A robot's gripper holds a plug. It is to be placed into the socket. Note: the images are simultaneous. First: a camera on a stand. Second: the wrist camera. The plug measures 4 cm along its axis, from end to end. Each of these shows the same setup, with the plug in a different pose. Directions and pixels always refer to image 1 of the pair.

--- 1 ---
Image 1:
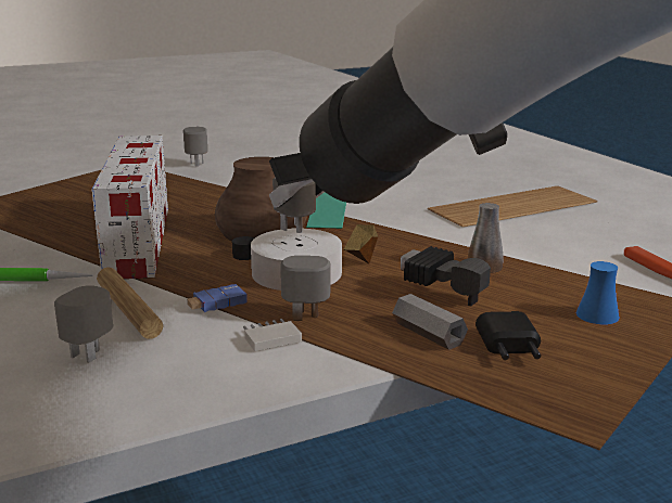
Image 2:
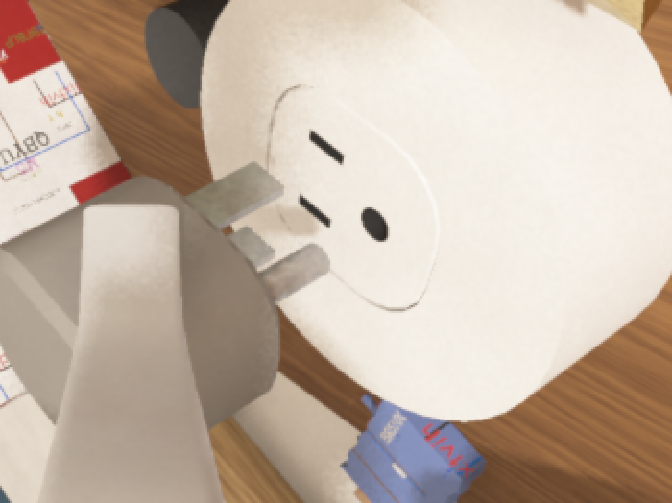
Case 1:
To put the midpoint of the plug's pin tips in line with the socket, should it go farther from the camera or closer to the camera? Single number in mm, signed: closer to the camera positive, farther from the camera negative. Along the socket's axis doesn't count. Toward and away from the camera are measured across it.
0.0
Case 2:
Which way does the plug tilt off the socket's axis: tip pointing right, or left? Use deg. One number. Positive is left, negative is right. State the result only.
0
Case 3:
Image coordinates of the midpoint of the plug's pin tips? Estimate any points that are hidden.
(294, 230)
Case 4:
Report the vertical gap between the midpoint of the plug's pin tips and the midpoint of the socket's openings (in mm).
10.2 mm

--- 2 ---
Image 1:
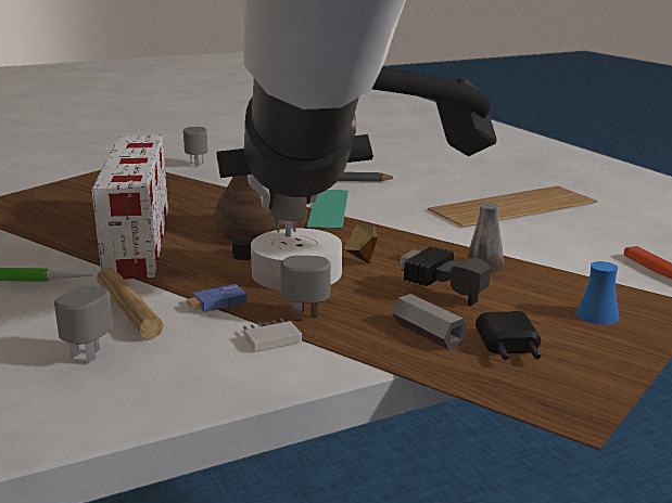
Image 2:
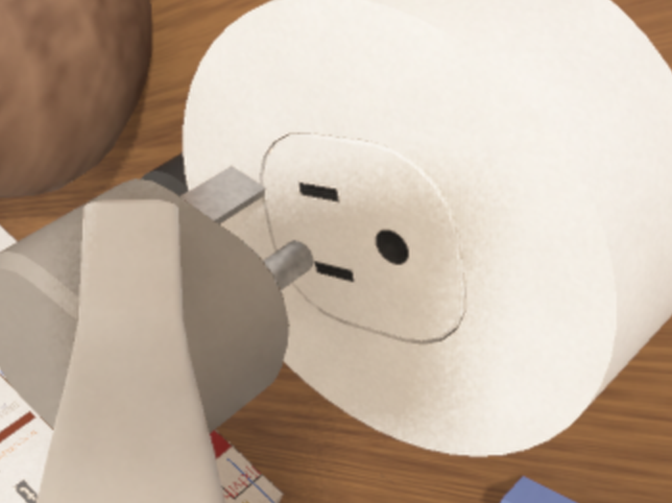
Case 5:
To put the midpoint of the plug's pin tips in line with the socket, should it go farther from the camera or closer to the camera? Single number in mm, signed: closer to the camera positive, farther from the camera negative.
10.2
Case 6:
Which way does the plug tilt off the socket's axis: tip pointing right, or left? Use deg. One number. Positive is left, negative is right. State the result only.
3
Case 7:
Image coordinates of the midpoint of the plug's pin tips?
(286, 233)
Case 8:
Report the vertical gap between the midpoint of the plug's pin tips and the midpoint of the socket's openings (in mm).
4.2 mm

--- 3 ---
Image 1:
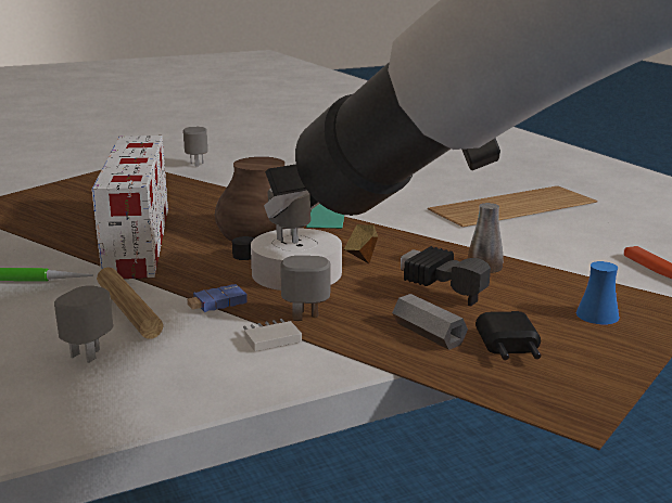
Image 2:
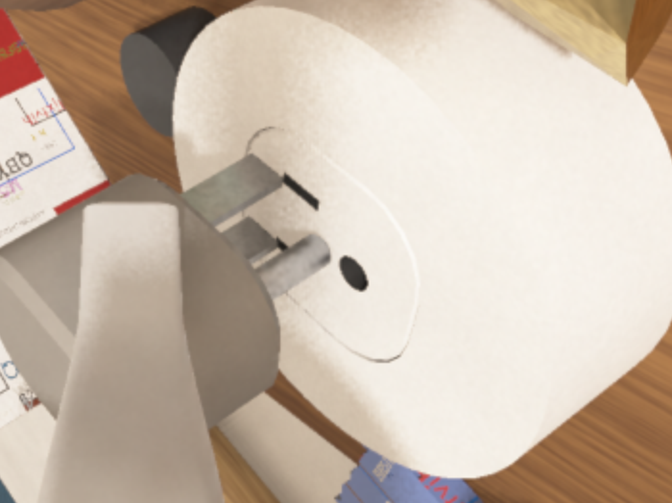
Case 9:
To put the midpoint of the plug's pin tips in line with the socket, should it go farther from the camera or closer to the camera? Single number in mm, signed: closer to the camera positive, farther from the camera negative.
4.8
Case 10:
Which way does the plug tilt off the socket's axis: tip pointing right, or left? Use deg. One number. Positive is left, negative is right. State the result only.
-1
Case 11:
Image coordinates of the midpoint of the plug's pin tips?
(290, 240)
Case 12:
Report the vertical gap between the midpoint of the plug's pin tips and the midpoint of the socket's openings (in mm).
0.4 mm

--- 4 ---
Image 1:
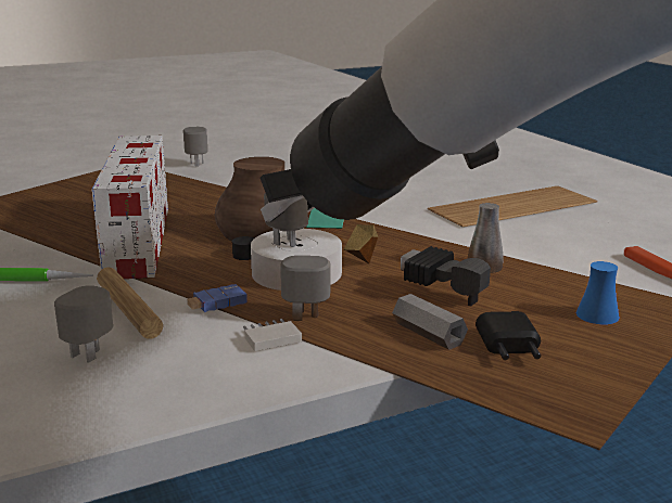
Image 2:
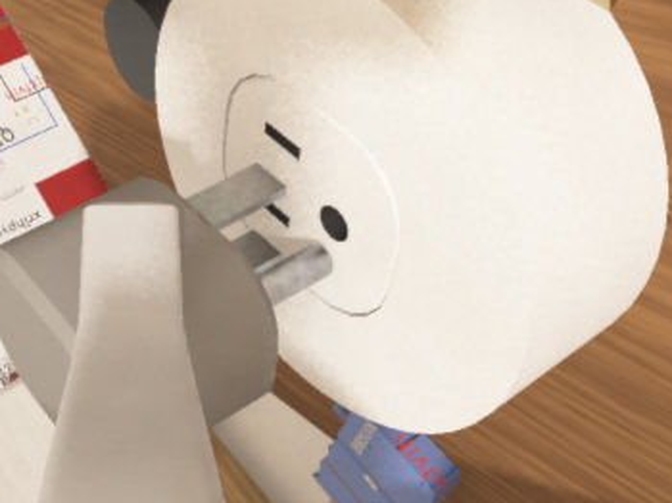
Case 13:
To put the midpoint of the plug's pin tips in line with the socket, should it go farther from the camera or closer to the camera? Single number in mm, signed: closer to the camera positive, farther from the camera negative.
-3.7
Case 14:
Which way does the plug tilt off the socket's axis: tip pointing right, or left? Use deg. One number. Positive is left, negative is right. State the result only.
-2
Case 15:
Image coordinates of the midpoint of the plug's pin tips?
(288, 244)
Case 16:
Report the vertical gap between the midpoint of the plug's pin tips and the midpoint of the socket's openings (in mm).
0.5 mm

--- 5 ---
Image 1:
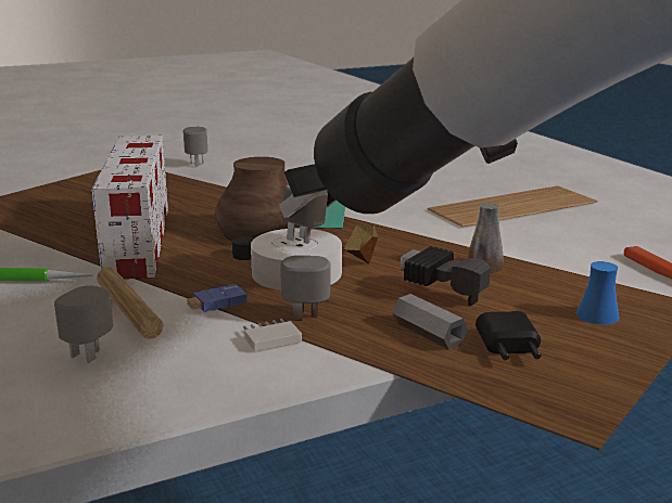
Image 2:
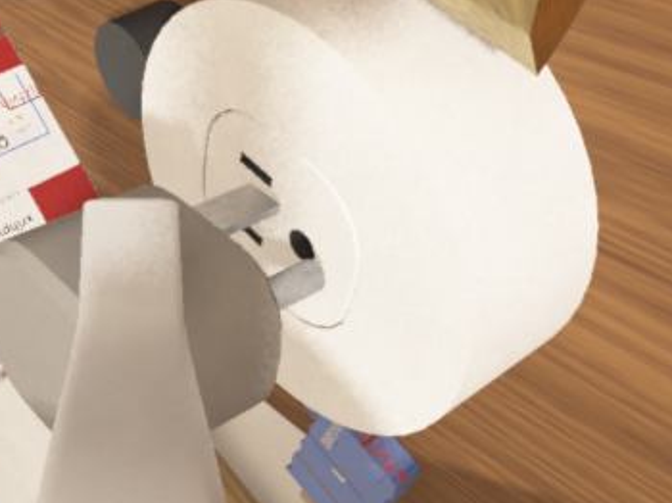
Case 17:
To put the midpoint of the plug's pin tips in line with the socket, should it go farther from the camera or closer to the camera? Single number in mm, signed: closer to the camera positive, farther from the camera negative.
-4.3
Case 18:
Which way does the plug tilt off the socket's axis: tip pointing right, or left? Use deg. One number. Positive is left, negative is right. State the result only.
6
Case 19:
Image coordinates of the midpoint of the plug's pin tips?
(300, 240)
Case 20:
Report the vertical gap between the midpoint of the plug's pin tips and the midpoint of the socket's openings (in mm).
3.4 mm

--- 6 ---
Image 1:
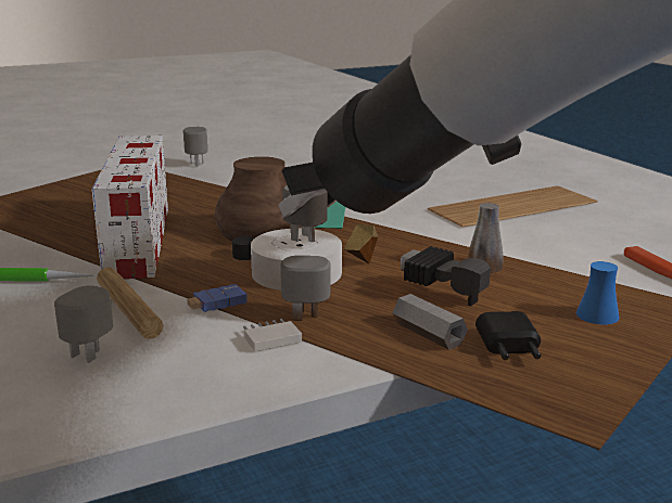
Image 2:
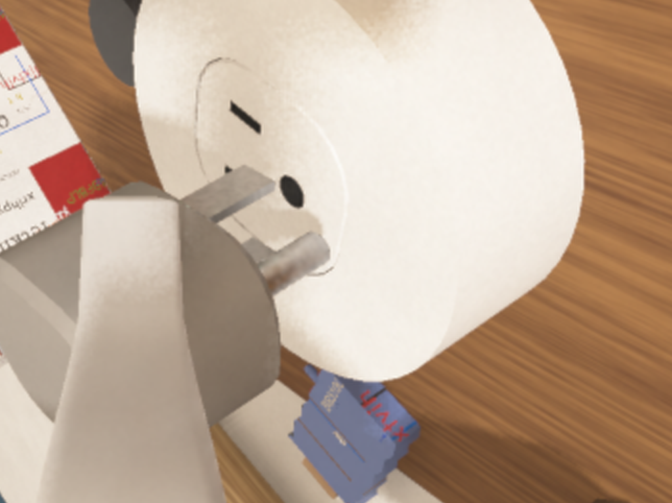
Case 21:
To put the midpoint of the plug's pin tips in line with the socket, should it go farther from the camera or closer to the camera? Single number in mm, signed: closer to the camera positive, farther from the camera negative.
-8.9
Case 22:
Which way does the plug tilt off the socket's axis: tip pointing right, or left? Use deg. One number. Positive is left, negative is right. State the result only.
0
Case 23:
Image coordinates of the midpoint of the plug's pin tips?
(305, 239)
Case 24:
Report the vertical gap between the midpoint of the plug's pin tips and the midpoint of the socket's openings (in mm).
5.9 mm
